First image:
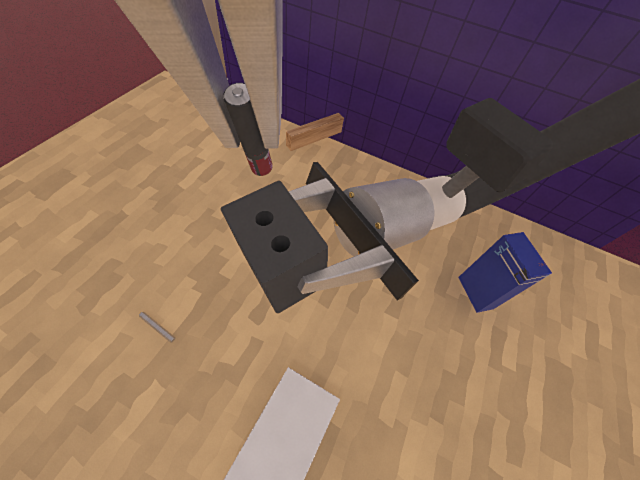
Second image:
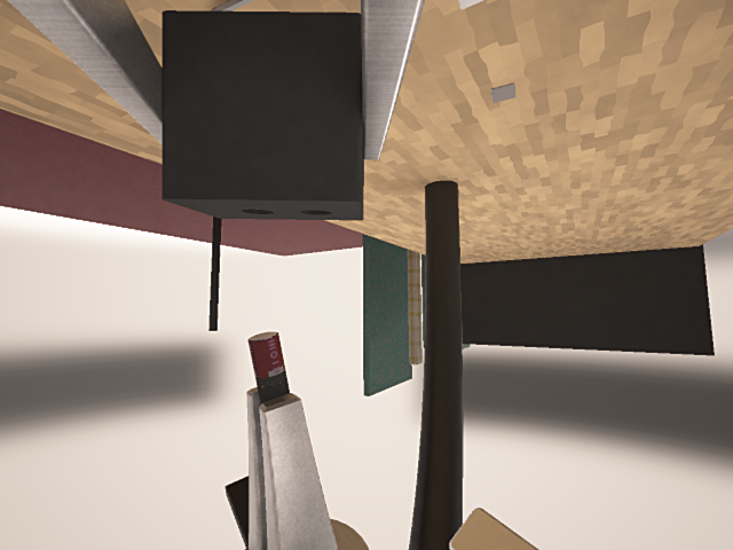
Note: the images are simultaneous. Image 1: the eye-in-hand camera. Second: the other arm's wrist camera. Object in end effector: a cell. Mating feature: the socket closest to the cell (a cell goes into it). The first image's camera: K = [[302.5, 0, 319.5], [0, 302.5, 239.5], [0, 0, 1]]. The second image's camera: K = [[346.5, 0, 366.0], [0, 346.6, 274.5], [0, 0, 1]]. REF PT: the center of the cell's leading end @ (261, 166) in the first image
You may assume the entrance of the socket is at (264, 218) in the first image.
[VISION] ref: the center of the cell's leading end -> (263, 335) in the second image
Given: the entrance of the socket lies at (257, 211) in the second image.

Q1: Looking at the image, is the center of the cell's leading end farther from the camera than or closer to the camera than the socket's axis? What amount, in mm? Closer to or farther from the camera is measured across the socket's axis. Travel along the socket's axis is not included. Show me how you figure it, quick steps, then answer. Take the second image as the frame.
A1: The second image: leading end at (263, 335), socket at (257, 211)
The first image: leading end at (261, 166), socket at (264, 218)
Let g be the gap along the axis, d the offset away from the second image's camera, and s the offset to the right in the second image
s ≈ 2.1 mm
In the second image it looks 42.2 mm out along the axis: 0.99 g + 0.14 d = 42.2
In the first image it looks 6.1 mm across the axis (right is positive): -1.0 d - 0.08 s = 6.1
Solving: g = 43.5 mm, d = -6.3 mm
So: Closer, 6.3 mm

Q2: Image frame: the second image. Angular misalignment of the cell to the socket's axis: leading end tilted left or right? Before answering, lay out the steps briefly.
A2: Leading end at (263, 335)
20 mm back along its center line: (273, 390)
If it were straight, that would be at (262, 392)
The difference has a component of 11.1 px right
At about 2.97 px/mm, that's 11.1 / 2.97 = 3.7 mm
Its rear end leans asin(3.7 / 20) = 11° that way, so its leading end points left
So: Left
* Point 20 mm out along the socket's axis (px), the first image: (257, 197)
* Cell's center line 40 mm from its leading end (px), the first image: (241, 102)
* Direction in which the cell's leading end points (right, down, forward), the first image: [0.00, 0.34, 0.94]
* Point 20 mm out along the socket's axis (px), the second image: (257, 267)
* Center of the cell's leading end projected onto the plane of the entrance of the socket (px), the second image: (264, 209)
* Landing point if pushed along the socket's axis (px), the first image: (275, 218)

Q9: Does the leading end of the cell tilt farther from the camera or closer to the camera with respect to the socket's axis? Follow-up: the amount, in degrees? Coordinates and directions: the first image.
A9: Farther, 11°

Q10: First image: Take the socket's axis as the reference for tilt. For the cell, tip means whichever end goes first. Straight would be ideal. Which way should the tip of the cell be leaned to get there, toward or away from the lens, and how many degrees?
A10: Toward the lens, 11°

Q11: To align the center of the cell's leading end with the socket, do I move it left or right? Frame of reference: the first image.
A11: Left

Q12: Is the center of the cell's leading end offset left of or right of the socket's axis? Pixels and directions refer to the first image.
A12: Right
